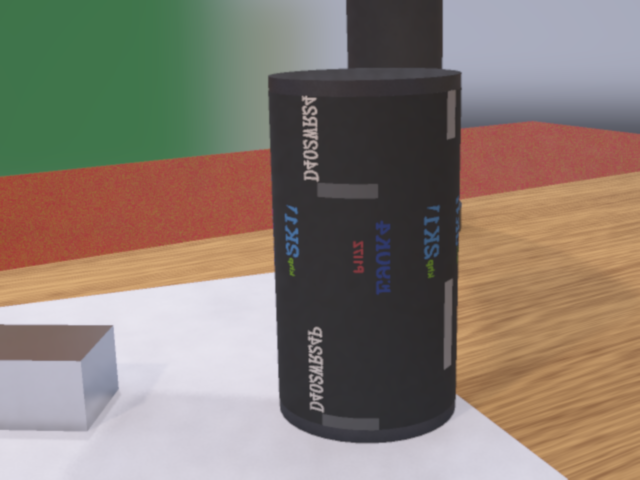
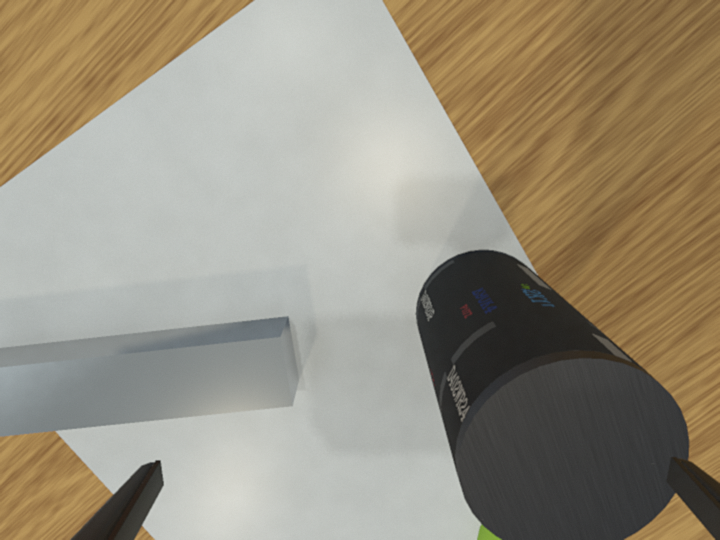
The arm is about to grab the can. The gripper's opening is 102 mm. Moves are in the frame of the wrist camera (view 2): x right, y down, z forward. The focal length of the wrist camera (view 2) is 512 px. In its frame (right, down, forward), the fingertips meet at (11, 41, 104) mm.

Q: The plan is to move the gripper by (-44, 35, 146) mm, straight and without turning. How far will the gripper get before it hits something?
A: About 46 mm

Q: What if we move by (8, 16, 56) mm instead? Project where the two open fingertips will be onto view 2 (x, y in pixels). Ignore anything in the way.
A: (257, 453) and (585, 451)

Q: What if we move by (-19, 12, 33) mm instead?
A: (140, 469) and (522, 467)

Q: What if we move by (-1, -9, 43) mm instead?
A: (216, 380) and (574, 378)
